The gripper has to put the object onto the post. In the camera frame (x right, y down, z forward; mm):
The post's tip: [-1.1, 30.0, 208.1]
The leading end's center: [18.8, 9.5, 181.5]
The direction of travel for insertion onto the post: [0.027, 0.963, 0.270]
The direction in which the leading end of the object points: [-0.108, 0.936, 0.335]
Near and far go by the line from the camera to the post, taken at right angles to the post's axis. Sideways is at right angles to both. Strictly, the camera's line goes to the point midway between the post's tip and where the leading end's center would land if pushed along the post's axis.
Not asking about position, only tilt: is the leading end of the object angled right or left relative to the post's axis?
Left
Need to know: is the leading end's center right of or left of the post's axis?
Right
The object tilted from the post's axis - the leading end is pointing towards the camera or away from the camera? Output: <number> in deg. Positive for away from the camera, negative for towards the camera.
4
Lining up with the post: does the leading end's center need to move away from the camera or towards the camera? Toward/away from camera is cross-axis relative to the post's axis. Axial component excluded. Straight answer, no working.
Away
